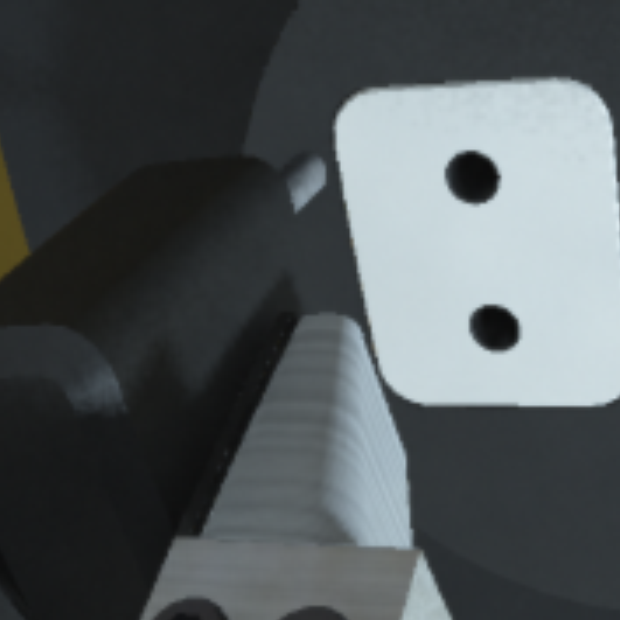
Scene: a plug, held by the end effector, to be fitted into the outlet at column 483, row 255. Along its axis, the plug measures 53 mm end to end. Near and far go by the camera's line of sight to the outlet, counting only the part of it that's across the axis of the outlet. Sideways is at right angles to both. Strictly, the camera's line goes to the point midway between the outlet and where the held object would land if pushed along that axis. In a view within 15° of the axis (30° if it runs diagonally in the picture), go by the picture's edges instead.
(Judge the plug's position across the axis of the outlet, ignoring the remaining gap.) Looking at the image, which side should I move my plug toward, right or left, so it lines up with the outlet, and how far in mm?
Right, 14.3 mm
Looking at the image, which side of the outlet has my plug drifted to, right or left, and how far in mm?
Left, 14.3 mm
